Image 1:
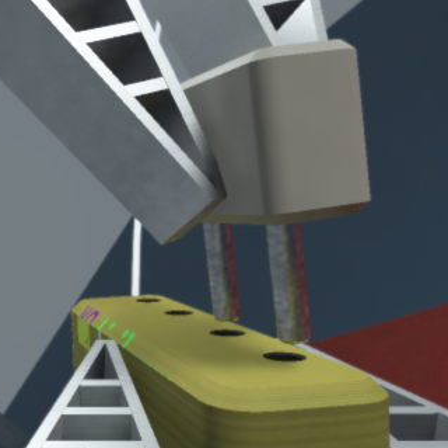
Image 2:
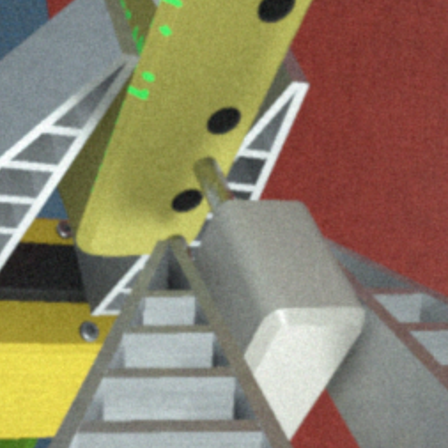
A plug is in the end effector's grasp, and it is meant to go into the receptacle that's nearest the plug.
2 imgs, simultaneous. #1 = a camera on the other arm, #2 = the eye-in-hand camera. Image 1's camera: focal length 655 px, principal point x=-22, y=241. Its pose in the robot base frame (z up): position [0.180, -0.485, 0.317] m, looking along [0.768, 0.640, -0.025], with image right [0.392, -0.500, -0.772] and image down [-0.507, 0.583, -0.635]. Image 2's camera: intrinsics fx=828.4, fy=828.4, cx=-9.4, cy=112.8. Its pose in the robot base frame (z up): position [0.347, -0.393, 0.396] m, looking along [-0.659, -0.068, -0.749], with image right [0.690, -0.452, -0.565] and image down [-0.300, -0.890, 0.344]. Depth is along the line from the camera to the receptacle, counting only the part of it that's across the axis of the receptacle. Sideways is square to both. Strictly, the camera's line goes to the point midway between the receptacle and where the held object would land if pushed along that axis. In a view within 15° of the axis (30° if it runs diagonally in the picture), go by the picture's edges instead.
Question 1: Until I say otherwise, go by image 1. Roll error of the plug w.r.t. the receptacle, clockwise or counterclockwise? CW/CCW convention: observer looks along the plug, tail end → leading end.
counterclockwise
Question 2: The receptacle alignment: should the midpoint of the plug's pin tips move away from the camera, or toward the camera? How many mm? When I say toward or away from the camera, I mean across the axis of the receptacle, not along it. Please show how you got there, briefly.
Image 1: leading end at x=258, y=329, receptacle at x=253, y=343
Image 2: leading end at x=188, y=203, receptacle at x=204, y=162
Let g be the gap along the axis, d the offset away from image 1's camera, and s the offset to the right in image 1
s ≈ 0.8 mm
In image 1 it looks 2.3 mm out along the axis: 0.98 g + 0.21 d = 2.3
In image 2 it looks -6.1 mm across the axis (right is positive): 0.93 d + 0.37 s = -6.1
Solving: g = 3.8 mm, d = -6.9 mm
Answer: 6.9 mm away
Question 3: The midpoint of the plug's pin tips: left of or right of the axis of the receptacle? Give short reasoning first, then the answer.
Leading end at x=258, y=329, receptacle at x=253, y=343
Gap along the axis ≈ 3.8 mm
Pushed straight in, it lands at x=258, y=353
Its miss has a component of 5.2 px right
Scale that way ≈ 6.63 px/mm
Offset = 5.2 / 6.63 = 0.8 mm
Answer: right
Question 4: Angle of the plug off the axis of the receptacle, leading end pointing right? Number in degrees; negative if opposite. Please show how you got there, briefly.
Leading end at x=258, y=329
30 mm back along its center line: x=237, y=139
If it were straight, that would be at x=253, y=138
The difference has a component of 15.5 px left
At about 6.96 px/mm, that's 15.5 / 6.96 = 2.2 mm
Its tail end leans asin(2.2 / 30) = 4° that way, so its leading end points right
Answer: 4
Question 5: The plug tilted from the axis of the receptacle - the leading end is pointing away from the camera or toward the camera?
away
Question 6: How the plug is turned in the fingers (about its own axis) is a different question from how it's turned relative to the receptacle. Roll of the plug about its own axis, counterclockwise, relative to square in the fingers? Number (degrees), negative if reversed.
-10
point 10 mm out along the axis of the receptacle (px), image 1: x=251, y=284
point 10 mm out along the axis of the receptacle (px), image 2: x=227, y=202
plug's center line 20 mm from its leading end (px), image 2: x=225, y=292
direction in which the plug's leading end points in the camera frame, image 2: [-0.11, -0.62, 0.78]
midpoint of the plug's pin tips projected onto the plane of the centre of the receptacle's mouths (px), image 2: x=180, y=188
